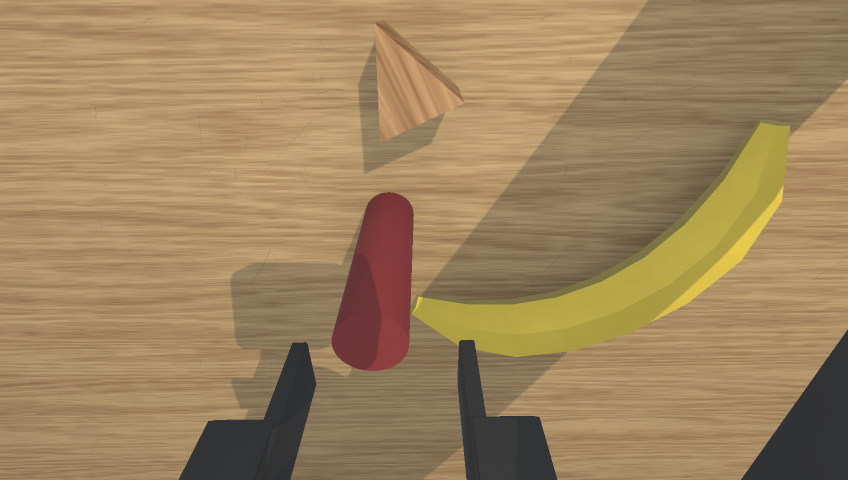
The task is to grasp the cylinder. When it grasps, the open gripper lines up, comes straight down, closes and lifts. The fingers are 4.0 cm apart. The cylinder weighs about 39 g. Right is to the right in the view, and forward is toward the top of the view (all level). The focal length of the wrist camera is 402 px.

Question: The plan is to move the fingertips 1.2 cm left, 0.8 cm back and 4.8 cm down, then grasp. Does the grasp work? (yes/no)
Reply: yes

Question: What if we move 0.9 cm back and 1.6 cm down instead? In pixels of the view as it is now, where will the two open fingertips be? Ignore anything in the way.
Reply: (328, 342) and (452, 341)

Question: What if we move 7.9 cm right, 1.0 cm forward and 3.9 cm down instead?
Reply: (562, 254) and (676, 252)

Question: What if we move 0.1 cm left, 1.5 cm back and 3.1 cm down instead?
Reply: (335, 324) and (446, 323)

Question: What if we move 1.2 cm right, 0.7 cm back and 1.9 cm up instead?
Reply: (347, 440) and (510, 438)

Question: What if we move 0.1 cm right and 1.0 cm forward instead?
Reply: (310, 334) and (462, 332)

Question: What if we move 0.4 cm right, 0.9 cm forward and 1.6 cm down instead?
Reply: (333, 297) and (466, 296)

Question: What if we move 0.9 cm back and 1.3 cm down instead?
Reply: (326, 351) and (453, 349)
